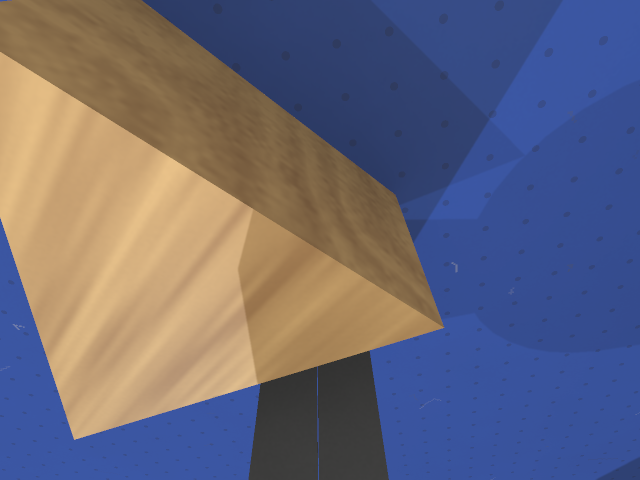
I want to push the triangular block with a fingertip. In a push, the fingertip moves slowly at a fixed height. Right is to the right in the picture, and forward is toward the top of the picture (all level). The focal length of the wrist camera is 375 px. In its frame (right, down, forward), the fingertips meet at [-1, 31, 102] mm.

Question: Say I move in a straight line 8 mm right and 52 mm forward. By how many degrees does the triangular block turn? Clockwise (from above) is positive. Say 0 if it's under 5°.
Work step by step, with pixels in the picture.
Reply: The push goes from [317, 352] to [359, 178].
In the picture, it goes mostly up.
The center of mass is at [207, 234]. Projected to the push's height, it's at [214, 217].
The push's line passes right of the center of mass.
Pushing up, right of the center of mass, turns it counterclockwise.
Answer: -39

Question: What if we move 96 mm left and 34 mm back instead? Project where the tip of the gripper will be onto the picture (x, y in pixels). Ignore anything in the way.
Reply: [19, 422]
